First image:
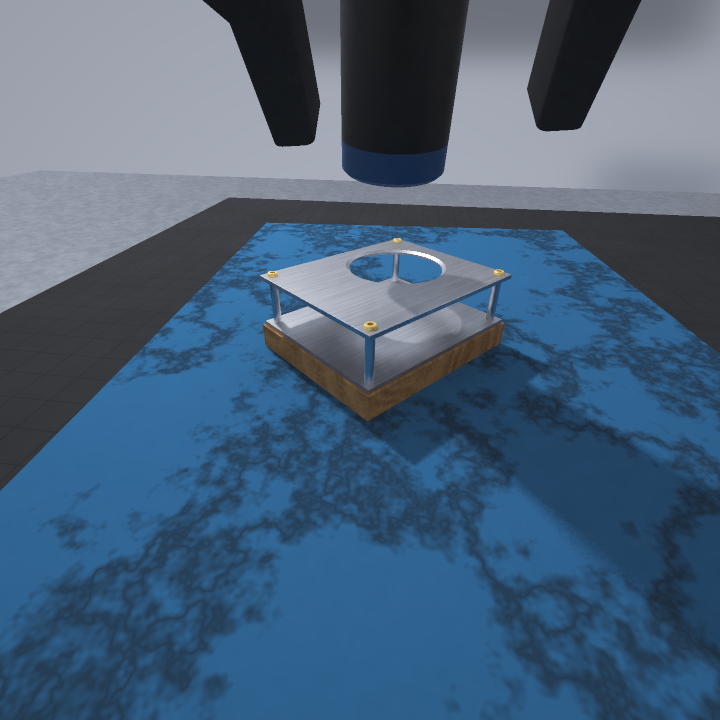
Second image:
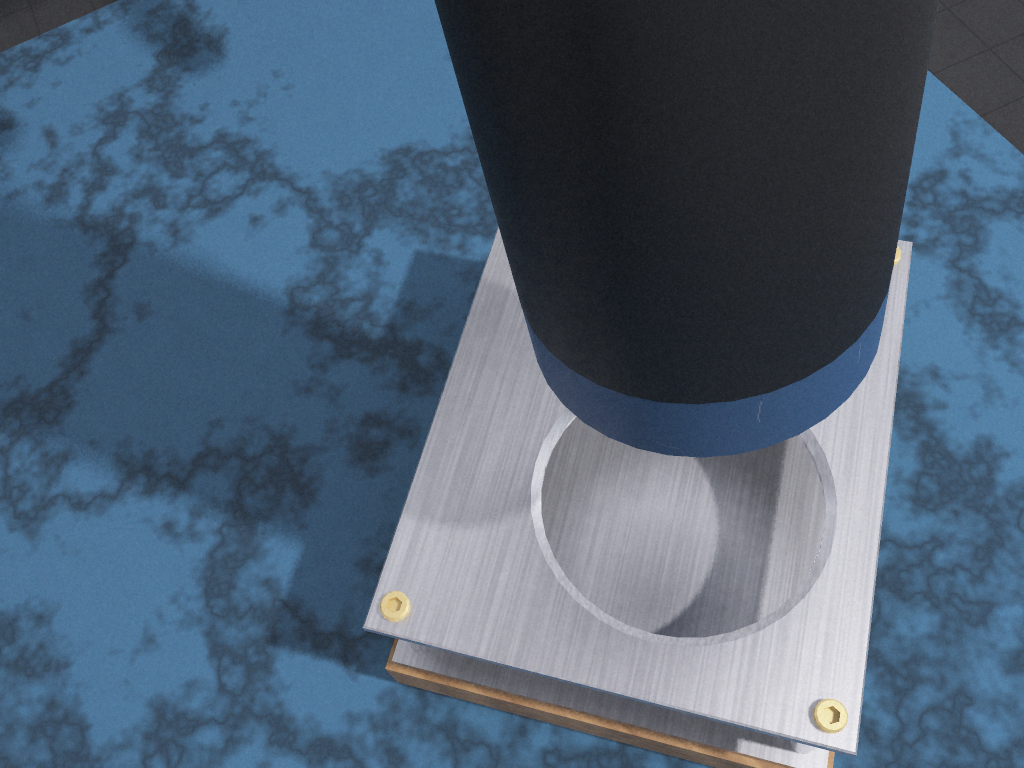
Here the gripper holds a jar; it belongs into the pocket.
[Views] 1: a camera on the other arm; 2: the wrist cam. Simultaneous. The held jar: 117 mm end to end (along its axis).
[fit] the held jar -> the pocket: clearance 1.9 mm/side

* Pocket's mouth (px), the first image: [395, 265]
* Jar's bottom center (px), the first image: [392, 170]
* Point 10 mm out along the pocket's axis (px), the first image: [396, 249]
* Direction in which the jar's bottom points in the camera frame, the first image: [-0.02, 0.74, 0.67]
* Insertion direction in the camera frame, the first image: [-0.01, 0.84, 0.54]
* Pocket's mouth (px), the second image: [681, 494]
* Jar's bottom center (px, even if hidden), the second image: [701, 318]
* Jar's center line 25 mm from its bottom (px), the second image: [694, 207]
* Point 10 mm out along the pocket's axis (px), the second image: [684, 475]
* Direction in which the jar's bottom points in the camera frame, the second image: [0.19, 0.58, 0.79]
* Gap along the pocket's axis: 55.9 mm
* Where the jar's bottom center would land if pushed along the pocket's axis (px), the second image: [681, 457]
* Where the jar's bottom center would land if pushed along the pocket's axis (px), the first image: [387, 268]
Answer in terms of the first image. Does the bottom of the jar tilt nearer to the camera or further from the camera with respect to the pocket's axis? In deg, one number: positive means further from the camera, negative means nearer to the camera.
10
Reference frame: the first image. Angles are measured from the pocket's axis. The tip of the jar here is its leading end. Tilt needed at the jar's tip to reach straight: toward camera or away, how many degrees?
Toward, 10°
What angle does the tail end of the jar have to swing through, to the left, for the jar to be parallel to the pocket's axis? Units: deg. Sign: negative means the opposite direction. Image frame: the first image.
1
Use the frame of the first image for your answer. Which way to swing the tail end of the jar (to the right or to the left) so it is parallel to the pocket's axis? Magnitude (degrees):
1° left
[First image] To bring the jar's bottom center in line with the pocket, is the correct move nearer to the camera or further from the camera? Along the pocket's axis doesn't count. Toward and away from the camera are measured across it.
Further
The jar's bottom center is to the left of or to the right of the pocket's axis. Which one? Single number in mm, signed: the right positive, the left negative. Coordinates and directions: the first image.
-4.6
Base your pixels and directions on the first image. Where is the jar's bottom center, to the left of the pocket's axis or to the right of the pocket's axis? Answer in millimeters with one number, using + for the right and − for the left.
-4.6
